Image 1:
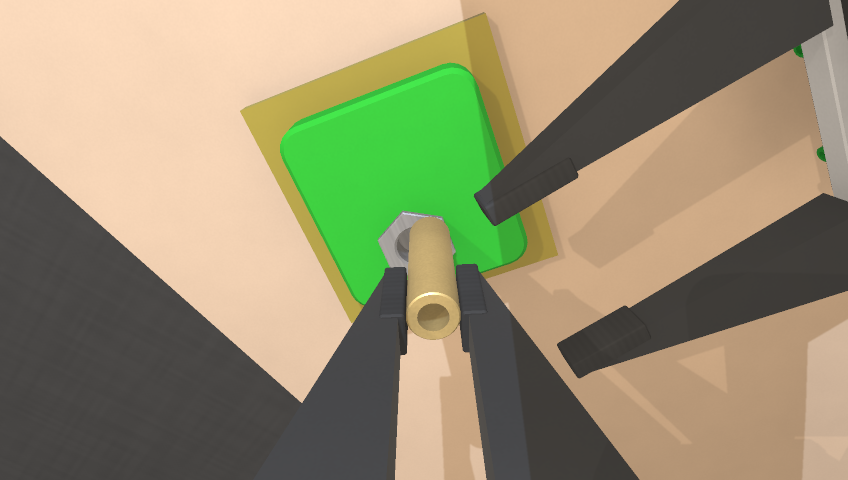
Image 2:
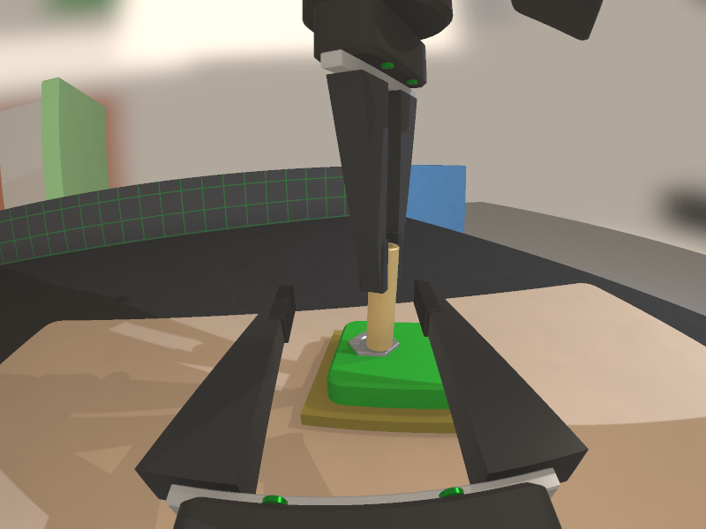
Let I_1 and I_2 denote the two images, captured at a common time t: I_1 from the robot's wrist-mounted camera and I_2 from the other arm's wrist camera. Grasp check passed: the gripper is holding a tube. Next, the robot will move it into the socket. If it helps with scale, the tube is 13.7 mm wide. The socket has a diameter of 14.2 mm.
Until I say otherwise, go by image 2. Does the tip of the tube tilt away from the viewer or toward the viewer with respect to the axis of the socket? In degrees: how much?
Away, 1°
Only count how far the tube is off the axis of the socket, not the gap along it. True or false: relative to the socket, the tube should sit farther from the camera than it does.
True
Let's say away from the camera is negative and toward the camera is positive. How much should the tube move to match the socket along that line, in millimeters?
-6.1 mm
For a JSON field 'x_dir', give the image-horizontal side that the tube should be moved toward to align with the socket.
left
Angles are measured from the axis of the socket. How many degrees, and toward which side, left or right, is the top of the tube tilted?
2 degrees, right
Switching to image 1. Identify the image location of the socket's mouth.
[417, 247]
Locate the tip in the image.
[429, 235]
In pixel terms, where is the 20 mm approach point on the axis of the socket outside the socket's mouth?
[416, 275]
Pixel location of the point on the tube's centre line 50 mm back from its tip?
[433, 310]
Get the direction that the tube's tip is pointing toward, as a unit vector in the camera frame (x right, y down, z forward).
[-0.02, -0.39, 0.92]
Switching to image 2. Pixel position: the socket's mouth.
[373, 341]
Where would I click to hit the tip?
[379, 344]
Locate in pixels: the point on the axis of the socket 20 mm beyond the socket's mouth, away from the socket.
[373, 307]
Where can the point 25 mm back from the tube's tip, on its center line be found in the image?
[381, 300]
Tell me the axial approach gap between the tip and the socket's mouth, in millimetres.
1.7 mm
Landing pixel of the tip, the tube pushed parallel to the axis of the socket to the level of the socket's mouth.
[379, 347]
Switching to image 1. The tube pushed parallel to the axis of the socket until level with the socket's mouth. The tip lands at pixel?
[429, 233]
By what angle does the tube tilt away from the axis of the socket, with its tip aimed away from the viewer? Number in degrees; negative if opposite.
3
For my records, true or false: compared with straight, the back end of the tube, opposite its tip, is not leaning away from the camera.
True
